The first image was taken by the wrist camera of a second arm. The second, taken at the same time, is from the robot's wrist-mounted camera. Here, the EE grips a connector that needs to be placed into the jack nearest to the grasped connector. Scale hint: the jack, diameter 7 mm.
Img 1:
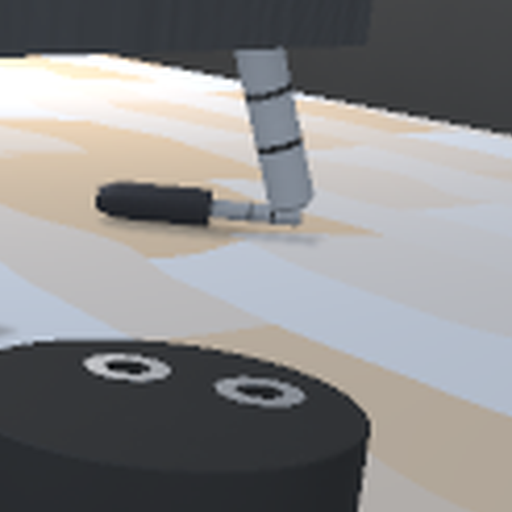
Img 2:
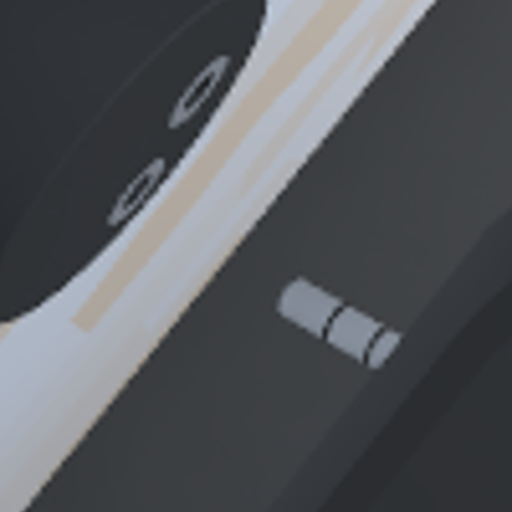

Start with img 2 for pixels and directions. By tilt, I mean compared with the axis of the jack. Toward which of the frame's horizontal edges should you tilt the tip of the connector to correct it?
Toward the top edge

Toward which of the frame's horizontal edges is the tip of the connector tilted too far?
Toward the bottom edge

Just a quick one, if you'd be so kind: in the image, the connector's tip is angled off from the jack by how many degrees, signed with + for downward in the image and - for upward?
+5.8°

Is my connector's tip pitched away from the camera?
Yes.

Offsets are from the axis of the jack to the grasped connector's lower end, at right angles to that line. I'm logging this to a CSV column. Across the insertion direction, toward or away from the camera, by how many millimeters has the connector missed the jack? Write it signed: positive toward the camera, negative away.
-2.6
